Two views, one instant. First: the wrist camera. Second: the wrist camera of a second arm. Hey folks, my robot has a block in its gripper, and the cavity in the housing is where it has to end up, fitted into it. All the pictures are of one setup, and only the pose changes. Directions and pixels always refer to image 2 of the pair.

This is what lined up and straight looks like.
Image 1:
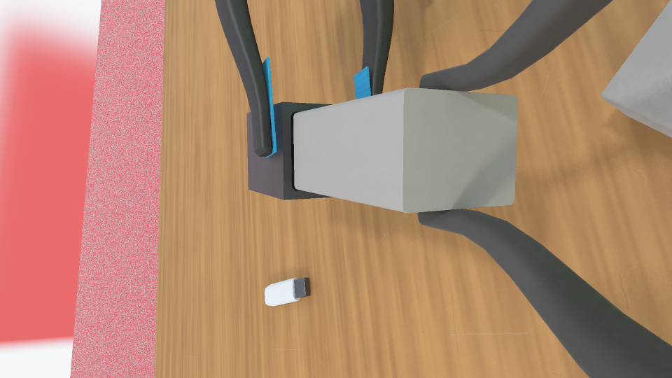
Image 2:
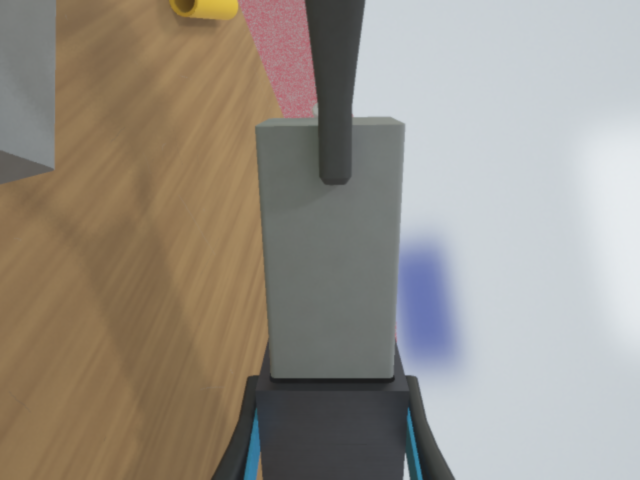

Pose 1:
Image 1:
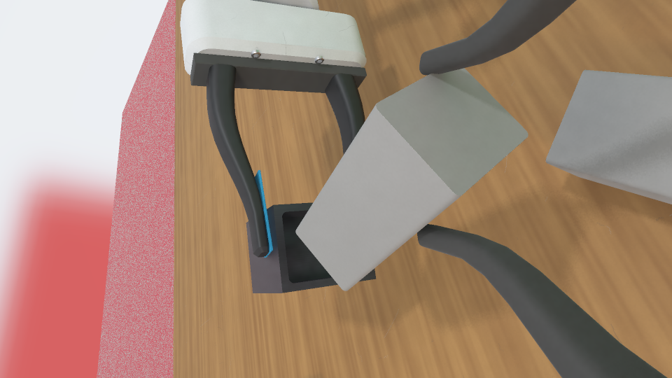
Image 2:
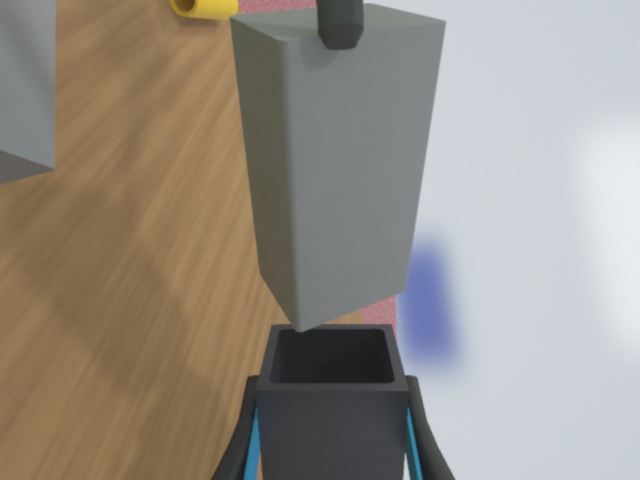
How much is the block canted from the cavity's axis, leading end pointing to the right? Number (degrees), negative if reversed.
-1

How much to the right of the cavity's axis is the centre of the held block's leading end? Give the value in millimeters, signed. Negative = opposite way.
0.0

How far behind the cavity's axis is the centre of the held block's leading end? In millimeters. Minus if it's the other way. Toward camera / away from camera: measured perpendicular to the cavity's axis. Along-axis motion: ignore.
-0.3

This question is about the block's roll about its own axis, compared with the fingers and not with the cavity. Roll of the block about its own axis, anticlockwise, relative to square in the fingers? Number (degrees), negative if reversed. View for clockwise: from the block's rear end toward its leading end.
29

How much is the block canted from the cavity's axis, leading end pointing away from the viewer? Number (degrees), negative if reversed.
17
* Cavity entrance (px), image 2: (331, 353)
